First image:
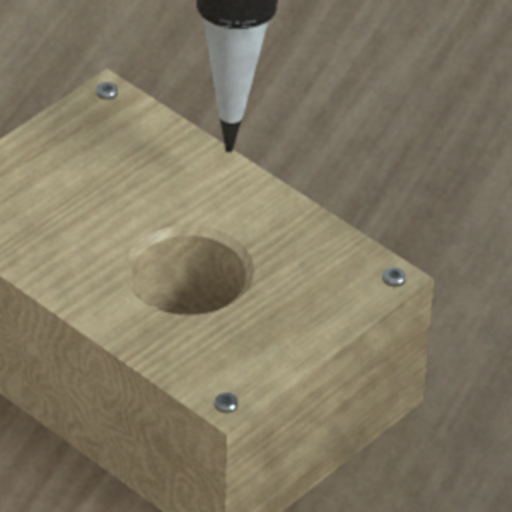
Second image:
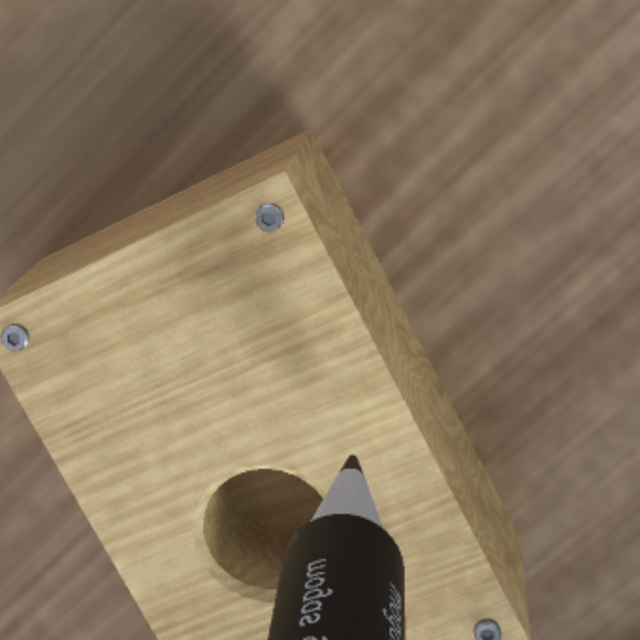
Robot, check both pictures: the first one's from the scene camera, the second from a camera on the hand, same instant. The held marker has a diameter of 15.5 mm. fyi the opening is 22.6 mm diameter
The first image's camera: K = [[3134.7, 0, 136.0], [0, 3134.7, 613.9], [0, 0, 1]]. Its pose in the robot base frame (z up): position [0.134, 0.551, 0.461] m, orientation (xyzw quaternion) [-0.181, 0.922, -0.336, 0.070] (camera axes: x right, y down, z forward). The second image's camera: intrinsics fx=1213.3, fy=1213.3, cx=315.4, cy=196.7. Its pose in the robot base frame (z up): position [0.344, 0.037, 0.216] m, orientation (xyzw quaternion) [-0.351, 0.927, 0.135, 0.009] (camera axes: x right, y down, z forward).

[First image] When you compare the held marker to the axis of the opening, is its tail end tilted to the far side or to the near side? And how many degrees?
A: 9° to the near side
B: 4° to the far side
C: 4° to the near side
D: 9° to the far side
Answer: B
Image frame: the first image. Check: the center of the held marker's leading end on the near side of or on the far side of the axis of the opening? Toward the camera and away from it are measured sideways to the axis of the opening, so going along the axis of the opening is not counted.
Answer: far side
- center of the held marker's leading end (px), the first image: (229, 150)
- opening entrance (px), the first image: (188, 269)
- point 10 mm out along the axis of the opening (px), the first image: (189, 231)
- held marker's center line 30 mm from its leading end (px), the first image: (235, 25)
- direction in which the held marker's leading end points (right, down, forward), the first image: [-0.02, 0.69, 0.72]
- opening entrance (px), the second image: (267, 534)
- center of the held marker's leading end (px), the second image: (352, 459)
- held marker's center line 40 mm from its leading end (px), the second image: (341, 592)
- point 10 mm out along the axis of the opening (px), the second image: (258, 566)
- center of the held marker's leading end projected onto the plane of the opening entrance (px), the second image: (357, 431)
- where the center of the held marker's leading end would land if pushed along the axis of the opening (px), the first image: (228, 188)
